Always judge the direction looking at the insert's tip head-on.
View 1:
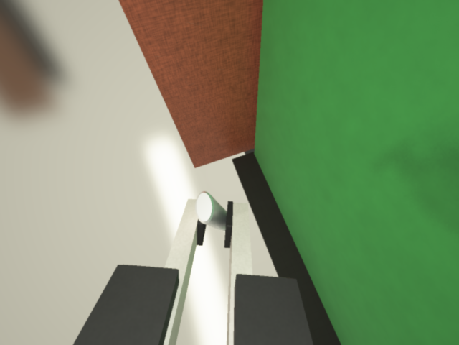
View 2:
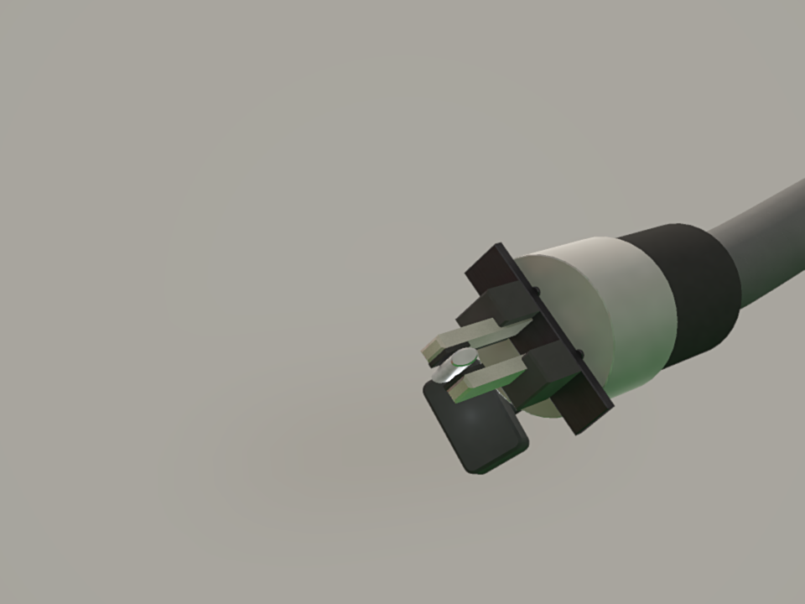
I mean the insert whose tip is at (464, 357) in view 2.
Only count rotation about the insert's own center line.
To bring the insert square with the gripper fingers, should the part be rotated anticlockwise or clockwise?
anticlockwise
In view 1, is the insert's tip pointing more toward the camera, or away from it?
away
